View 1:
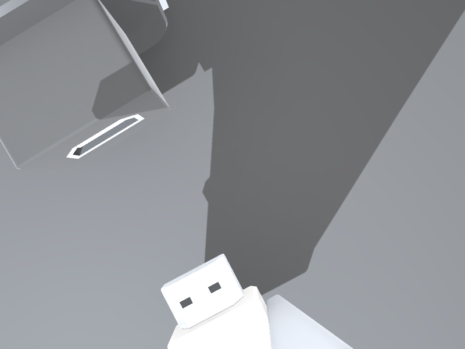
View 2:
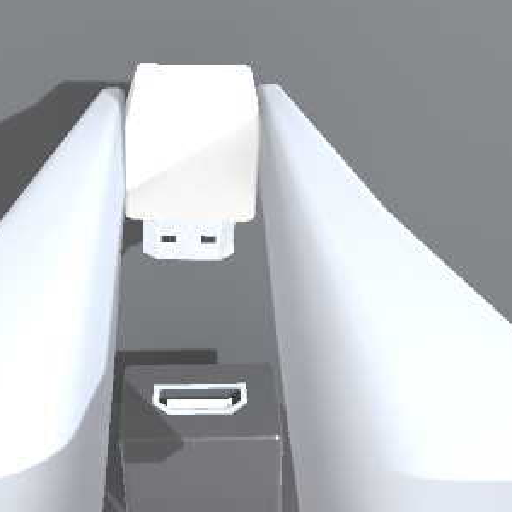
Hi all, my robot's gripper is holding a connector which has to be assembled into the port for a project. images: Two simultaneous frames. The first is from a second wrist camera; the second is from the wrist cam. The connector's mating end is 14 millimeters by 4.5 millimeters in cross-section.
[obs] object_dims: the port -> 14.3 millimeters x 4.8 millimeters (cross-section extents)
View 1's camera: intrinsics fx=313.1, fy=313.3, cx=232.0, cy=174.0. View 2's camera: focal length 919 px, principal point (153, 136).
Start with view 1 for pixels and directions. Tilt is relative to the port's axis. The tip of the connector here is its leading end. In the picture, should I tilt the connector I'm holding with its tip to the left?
Yes

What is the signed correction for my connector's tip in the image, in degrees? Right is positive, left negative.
-3°

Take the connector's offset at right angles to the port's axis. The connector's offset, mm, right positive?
1.1 mm

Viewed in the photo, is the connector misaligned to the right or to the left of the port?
Right
